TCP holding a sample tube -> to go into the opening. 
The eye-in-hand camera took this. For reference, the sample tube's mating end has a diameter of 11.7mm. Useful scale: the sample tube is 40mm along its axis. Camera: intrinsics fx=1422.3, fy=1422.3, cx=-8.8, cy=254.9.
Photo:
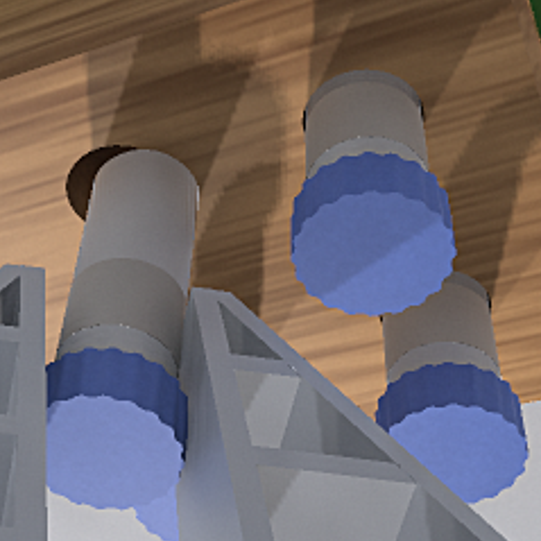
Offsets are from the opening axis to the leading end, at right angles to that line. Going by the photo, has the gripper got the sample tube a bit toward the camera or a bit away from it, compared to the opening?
A bit toward the camera, 1.0 mm.
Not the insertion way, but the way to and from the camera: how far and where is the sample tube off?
1.0 mm too close to the camera
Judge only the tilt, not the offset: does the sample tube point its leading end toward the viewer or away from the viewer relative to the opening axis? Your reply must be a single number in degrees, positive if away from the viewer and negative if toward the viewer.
0
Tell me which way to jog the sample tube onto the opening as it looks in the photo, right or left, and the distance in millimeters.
Left, 2.8 millimeters
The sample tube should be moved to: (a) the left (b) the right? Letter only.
a
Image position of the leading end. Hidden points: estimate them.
(146, 188)
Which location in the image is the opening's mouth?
(120, 191)
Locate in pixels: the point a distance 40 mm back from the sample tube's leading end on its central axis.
(102, 450)
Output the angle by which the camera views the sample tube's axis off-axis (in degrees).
36°
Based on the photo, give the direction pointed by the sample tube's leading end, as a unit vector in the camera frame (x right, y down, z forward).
[0.18, -0.62, 0.76]
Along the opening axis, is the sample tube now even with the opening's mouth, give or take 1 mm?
yes
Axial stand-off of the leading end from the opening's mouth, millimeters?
0.3 mm
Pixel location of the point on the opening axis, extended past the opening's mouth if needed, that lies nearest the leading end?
(120, 192)
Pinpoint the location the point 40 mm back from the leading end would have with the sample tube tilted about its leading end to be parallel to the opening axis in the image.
(111, 450)
